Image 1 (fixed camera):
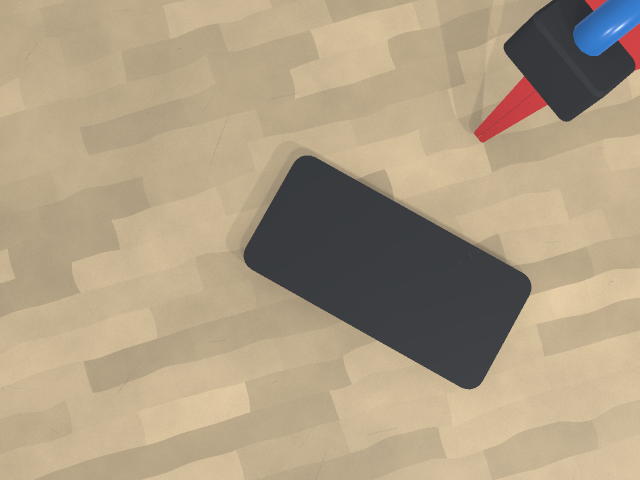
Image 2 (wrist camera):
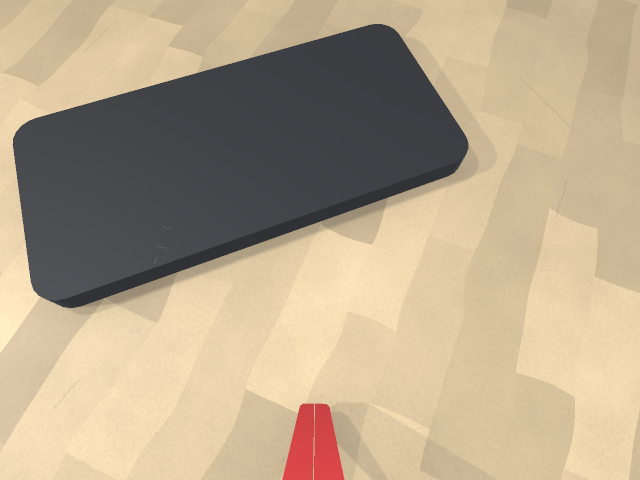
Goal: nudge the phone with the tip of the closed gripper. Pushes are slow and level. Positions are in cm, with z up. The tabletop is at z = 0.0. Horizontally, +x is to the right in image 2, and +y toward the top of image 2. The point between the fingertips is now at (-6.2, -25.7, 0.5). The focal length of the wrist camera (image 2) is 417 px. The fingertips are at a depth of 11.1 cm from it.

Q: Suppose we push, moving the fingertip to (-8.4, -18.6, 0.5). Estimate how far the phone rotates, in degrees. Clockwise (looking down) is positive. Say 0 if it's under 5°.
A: 0

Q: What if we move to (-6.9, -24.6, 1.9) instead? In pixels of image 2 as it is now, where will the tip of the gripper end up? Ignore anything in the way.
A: (287, 359)

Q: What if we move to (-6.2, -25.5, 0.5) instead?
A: (314, 401)

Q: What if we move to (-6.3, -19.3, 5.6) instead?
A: (312, 85)

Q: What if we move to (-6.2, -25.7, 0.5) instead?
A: (316, 410)
